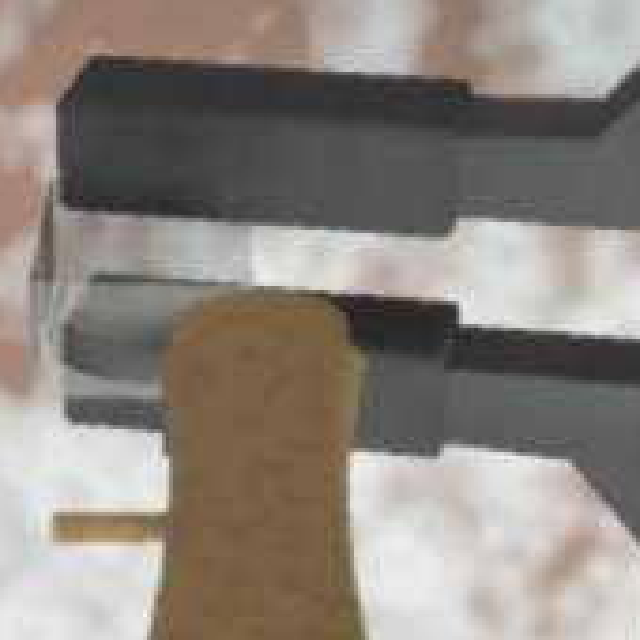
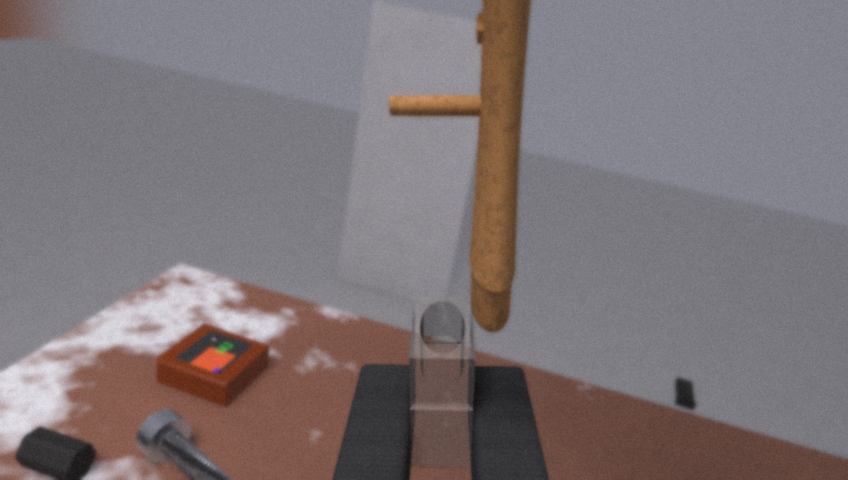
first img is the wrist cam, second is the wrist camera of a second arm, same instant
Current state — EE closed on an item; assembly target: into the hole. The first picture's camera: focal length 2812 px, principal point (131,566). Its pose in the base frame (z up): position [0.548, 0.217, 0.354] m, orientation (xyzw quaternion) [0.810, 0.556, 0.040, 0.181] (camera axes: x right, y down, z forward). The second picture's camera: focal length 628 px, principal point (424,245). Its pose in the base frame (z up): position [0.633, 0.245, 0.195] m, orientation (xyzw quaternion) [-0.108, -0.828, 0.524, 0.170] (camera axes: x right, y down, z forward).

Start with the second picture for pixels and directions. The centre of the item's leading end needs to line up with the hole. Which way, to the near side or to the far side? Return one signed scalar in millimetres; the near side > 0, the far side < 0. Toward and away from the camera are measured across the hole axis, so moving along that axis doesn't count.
-9.3

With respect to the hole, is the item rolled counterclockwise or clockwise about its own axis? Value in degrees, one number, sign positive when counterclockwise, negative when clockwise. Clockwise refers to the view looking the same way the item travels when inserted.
1

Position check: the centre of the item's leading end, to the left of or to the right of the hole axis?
right

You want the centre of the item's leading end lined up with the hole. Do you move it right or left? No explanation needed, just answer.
left

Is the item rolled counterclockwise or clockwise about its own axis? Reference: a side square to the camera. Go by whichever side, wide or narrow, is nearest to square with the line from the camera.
counterclockwise
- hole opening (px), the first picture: (139,341)
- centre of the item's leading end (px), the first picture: (260,321)
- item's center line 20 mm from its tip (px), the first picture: (259,447)
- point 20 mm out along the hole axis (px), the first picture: (123,461)
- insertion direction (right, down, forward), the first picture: [0.06, -0.50, 0.87]
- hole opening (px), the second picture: (442,325)
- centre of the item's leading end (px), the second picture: (489,306)
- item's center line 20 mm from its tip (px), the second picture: (497,170)
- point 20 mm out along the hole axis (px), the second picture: (443,210)
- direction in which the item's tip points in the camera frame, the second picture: [0.00, 0.88, 0.48]
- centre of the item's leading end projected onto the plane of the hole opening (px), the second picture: (486,364)
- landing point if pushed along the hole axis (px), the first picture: (263,266)
